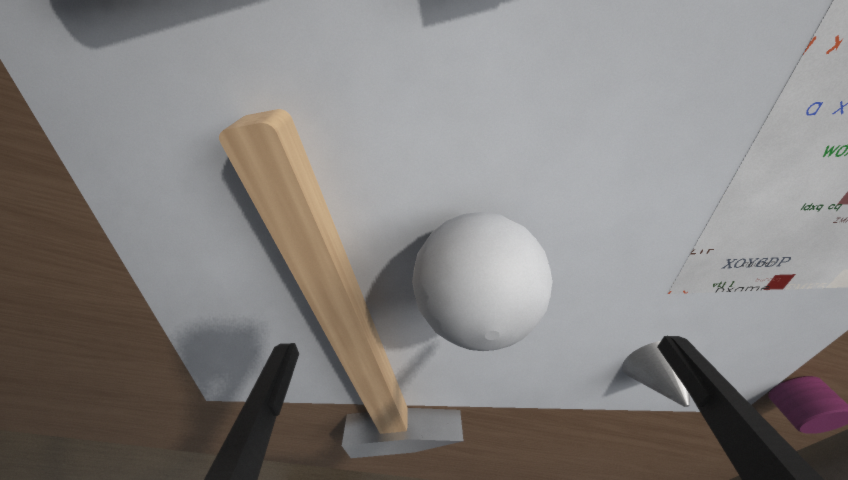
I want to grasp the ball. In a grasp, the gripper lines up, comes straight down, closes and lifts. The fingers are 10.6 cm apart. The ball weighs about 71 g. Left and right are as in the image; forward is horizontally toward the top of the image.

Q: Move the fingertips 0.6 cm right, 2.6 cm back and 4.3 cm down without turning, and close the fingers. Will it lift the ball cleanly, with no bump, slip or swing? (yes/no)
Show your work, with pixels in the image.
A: Open fingertips: (353, 301) and (591, 296)
Their height above the table: 3.8 cm
Way in: clear.
The fingers overlap it by 2.3 cm from their tips.
Width at the pads: 5.8 cm
Once gripped, the pads press on it about 15° from head-on.
Weight: about 71 g
Center of mass: (479, 279), 0.5 cm horizontally from the middle of where it's gripped
The pads can hold that.
Answer: yes
